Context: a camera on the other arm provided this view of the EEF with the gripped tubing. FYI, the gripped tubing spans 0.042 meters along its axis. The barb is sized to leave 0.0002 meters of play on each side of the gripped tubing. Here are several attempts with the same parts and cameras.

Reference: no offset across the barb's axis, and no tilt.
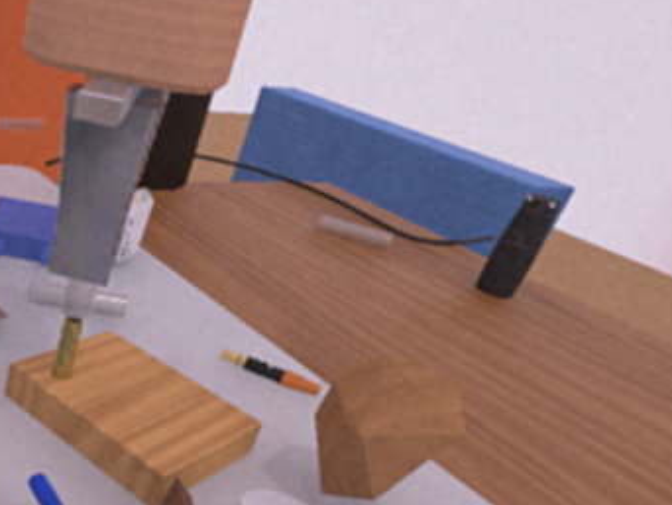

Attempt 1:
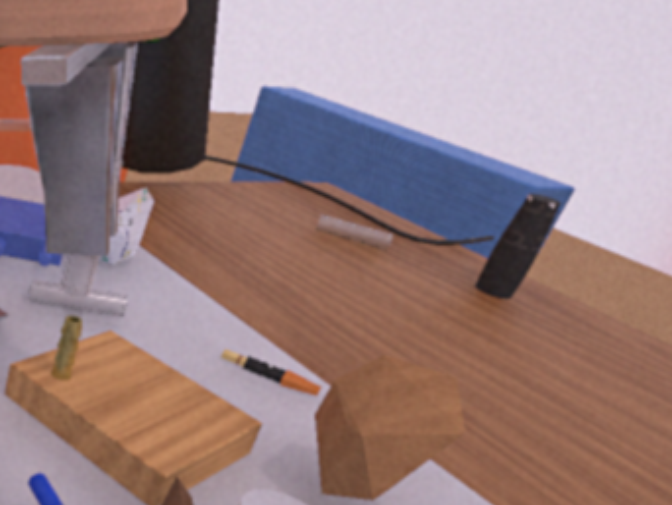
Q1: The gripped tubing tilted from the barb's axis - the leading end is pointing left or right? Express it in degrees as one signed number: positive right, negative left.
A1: -1

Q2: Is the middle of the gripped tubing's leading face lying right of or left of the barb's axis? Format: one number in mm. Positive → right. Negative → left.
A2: -2

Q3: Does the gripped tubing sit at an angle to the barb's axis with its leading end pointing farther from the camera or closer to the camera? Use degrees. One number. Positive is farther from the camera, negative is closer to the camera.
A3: -6
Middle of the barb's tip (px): [74, 319]
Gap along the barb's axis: 9 mm

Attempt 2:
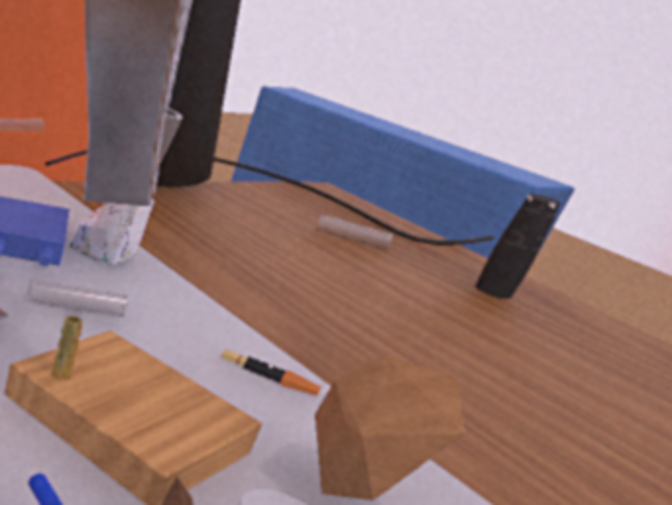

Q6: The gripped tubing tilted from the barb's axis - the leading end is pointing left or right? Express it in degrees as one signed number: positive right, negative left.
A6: -11

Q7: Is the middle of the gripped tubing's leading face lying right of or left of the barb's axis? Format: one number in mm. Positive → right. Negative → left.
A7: +3

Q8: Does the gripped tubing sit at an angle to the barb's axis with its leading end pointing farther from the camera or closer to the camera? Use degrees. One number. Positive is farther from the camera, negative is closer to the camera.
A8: +1
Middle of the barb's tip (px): [74, 319]
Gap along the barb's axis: 28 mm

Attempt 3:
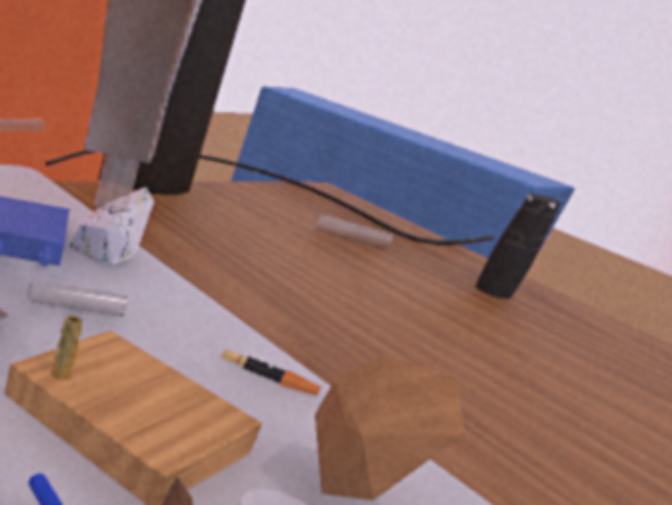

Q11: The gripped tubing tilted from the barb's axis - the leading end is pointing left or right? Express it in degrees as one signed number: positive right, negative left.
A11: 0

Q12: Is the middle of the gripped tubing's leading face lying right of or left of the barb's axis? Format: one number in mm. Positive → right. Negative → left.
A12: +3

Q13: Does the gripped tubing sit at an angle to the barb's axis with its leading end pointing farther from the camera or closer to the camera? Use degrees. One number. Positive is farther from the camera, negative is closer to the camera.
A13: -8
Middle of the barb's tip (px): [74, 319]
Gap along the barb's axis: 39 mm

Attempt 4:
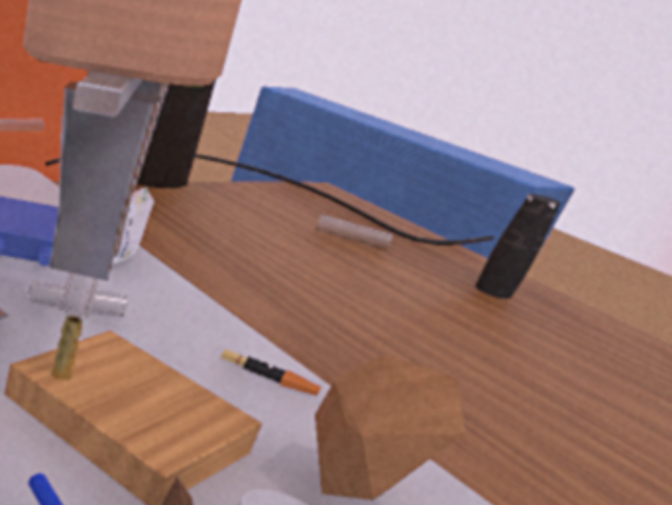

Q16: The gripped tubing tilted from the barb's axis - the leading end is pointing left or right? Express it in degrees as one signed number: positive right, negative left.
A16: -2

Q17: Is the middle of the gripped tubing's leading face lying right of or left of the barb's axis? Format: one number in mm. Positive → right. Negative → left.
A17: 0

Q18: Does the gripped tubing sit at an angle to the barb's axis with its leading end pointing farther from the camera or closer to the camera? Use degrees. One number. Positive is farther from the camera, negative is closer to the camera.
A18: -19
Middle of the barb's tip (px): [74, 319]
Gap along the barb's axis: 3 mm

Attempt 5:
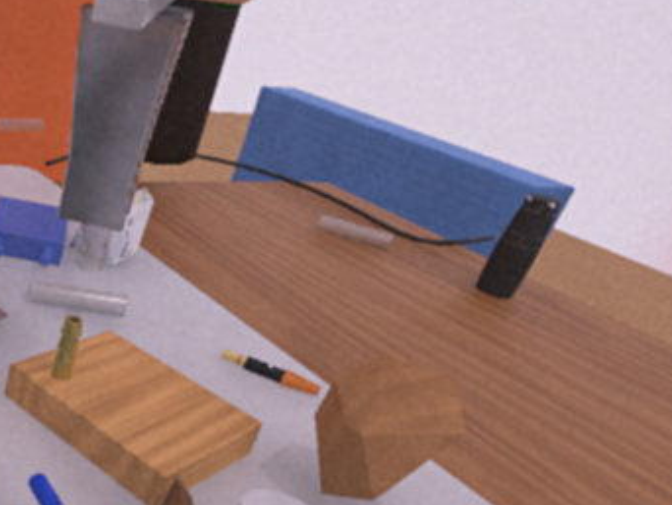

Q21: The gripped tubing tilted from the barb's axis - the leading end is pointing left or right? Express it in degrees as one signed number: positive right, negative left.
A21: +2

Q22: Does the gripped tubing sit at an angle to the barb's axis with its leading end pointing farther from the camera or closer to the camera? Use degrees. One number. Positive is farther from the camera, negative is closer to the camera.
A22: -4
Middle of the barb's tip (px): [74, 319]
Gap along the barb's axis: 23 mm

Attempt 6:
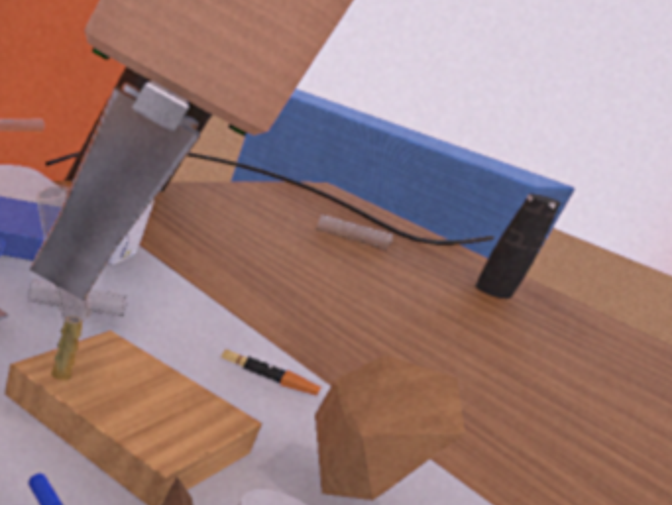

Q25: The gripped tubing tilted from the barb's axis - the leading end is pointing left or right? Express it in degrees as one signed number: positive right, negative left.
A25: +20

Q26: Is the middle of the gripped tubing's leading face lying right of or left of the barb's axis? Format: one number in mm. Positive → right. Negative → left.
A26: 0

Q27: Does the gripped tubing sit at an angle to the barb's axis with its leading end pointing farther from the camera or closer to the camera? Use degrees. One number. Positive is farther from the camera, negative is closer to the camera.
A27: +7
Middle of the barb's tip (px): [74, 319]
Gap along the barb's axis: 3 mm
